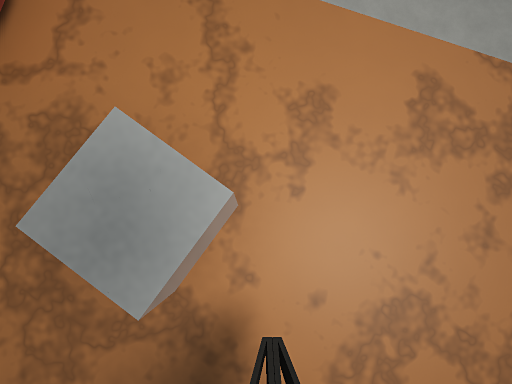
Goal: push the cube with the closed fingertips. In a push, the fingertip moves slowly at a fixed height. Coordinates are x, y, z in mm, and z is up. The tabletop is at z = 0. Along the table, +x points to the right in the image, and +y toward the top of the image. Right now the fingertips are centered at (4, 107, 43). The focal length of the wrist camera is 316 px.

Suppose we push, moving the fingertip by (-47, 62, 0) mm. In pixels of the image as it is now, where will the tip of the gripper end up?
(154, 184)

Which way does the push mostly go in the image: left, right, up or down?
up

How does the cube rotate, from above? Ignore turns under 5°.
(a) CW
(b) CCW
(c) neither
b
